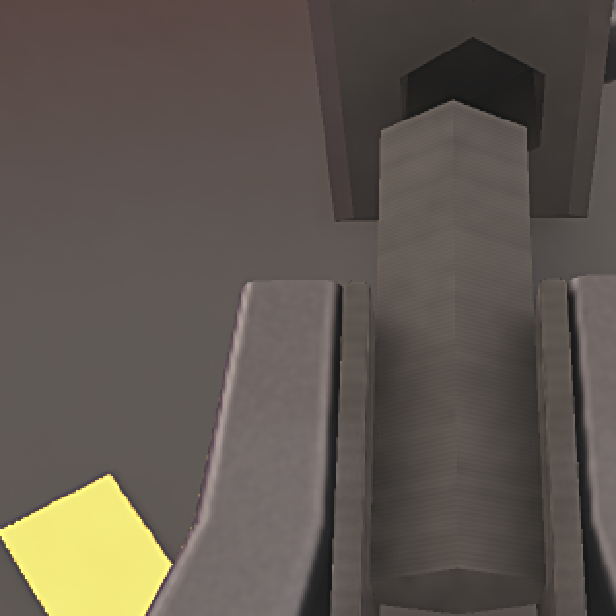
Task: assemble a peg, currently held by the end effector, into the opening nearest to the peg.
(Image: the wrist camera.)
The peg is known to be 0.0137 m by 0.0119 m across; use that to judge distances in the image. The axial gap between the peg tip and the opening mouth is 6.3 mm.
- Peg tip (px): (453, 156)
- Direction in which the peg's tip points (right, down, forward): [0.01, -0.93, 0.38]
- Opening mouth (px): (472, 112)
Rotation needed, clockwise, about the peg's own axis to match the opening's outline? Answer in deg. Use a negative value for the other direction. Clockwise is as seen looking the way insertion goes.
0
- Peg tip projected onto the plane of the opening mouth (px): (453, 113)
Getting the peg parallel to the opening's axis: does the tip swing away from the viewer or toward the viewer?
Away
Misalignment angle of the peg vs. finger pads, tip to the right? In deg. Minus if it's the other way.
0
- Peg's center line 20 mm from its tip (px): (455, 368)
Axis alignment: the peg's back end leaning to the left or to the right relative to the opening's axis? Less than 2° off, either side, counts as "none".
none
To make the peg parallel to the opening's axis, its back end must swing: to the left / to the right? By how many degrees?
0°
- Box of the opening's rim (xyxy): [400, 41, 544, 176]
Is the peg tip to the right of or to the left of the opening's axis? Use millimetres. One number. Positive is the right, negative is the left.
-2
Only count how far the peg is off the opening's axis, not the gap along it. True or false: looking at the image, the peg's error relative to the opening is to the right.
False
